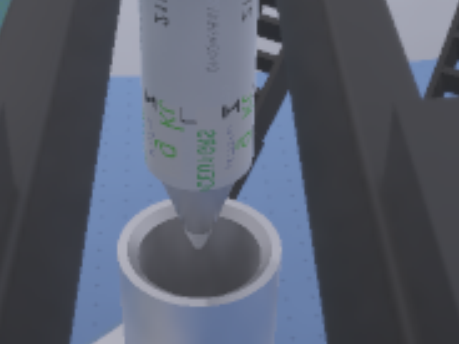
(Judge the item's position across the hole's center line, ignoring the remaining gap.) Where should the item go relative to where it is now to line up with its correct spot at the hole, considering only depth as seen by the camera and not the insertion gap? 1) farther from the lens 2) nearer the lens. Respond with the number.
1
